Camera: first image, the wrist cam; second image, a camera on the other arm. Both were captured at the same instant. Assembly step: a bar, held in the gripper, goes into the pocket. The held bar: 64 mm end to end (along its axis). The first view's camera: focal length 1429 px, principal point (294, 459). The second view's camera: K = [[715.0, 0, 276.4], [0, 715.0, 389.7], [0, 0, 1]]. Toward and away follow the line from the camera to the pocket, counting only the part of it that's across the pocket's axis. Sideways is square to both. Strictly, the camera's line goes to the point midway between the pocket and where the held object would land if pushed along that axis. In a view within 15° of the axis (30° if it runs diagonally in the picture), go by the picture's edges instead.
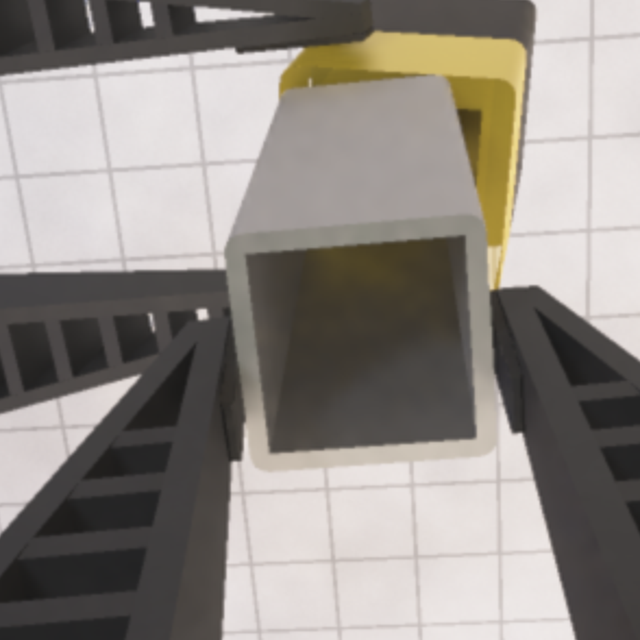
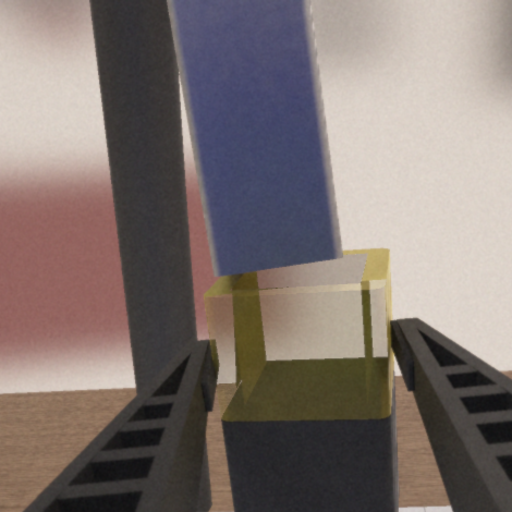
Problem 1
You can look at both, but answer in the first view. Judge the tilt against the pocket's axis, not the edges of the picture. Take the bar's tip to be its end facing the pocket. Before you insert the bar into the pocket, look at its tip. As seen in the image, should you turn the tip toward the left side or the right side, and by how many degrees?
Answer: The right side, 6 degrees

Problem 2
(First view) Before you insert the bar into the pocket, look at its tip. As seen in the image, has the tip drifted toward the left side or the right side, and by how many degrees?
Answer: The left side, 6 degrees

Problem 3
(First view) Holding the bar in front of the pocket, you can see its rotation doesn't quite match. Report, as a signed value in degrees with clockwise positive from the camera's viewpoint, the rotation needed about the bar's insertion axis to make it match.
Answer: +8 degrees

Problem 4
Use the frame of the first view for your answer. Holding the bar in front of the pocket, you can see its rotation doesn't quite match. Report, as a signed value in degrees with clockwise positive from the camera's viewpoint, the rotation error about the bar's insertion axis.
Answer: -8 degrees

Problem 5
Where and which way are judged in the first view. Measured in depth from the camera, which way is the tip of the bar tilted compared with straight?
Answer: Away from the camera

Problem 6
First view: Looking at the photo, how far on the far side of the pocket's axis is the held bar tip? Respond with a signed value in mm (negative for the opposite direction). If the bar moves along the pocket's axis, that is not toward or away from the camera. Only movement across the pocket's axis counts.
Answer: -2.0

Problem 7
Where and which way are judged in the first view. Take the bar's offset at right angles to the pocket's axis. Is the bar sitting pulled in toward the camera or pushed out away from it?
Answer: Pulled in toward the camera, 2.0 mm.
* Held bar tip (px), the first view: (370, 166)
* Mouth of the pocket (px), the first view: (391, 188)
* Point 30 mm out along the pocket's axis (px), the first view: (351, 276)
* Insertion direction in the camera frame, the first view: [0.19, -0.47, 0.86]
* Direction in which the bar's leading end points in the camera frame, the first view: [0.06, -0.41, 0.91]
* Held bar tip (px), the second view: (281, 262)
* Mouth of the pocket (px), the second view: (303, 270)
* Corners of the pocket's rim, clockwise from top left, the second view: (255, 260), (368, 253), (360, 283), (229, 290)
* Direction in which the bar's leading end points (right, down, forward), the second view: [0.15, 0.96, 0.24]
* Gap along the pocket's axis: 2.1 mm
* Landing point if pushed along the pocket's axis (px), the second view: (282, 275)
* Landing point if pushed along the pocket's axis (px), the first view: (372, 161)

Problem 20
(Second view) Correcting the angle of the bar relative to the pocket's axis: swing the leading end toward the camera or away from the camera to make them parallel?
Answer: Away
